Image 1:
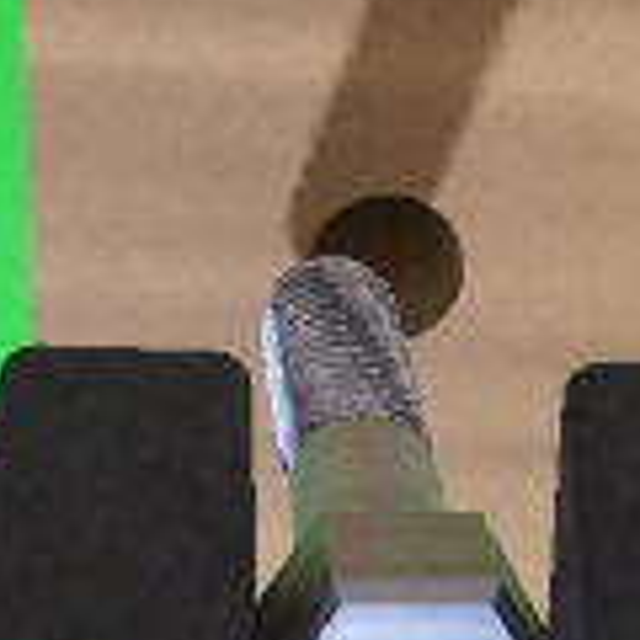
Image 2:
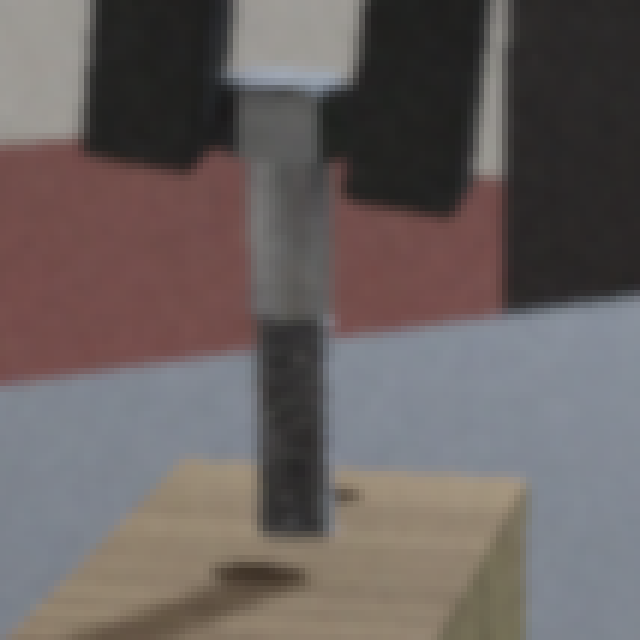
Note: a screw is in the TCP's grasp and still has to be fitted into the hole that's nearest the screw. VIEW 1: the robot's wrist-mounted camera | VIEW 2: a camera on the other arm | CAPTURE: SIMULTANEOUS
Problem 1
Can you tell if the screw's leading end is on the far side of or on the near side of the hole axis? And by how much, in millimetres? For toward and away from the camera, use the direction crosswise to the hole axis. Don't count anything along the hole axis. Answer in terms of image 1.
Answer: Far side, 0.4 mm
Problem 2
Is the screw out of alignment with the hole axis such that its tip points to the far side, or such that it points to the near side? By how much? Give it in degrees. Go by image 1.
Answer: Far side, 1°
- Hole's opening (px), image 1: (386, 270)
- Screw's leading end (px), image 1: (328, 319)
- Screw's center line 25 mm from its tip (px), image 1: (387, 608)
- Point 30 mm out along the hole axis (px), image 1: (472, 625)
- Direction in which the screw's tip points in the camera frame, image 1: [-0.13, -0.56, 0.81]
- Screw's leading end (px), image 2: (296, 532)
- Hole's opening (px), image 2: (257, 572)
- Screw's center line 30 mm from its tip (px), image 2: (288, 104)
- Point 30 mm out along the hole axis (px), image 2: (250, 144)
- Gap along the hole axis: 2.8 mm
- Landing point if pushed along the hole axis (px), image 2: (296, 571)
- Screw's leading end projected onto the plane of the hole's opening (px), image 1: (323, 292)
